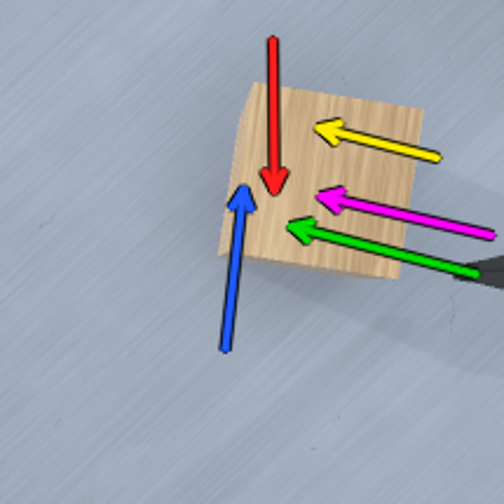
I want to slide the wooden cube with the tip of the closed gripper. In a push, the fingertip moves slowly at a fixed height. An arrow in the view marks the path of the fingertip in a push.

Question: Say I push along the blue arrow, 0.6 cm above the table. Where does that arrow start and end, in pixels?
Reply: From (225, 349) to (243, 189)

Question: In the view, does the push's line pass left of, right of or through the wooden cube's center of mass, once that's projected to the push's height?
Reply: Left of it

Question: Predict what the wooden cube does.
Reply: It slides, and turns clockwise by about 35° (seen from above).
